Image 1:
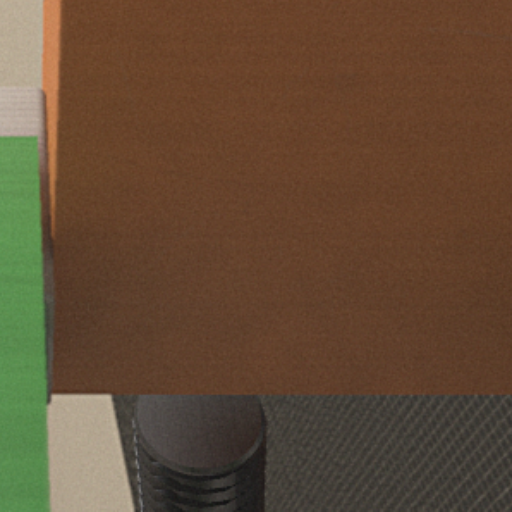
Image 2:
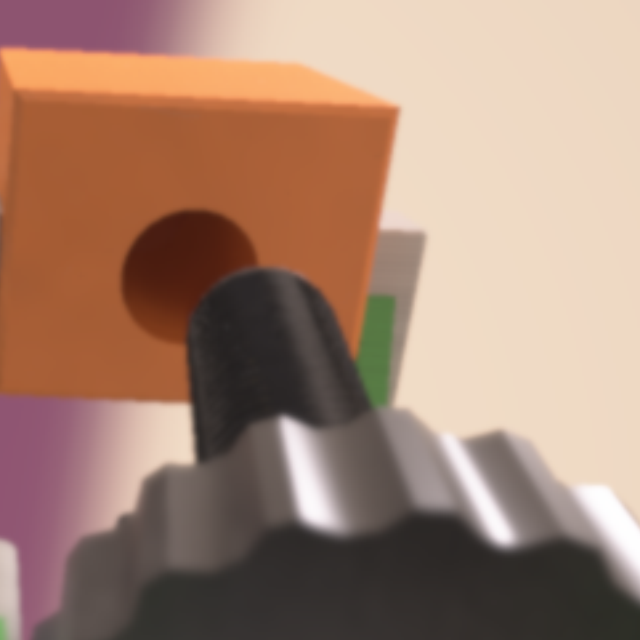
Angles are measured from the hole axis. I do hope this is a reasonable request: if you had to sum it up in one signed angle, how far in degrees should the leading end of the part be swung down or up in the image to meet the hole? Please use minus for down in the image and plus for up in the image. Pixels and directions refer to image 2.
-2°
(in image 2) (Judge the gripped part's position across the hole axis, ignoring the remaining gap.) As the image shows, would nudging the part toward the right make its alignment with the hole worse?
Yes
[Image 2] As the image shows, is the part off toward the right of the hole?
Yes
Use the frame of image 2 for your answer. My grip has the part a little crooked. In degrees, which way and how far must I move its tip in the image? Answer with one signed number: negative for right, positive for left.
7°
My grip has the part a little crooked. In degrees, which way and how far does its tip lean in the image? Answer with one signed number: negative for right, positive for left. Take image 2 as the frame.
-7°
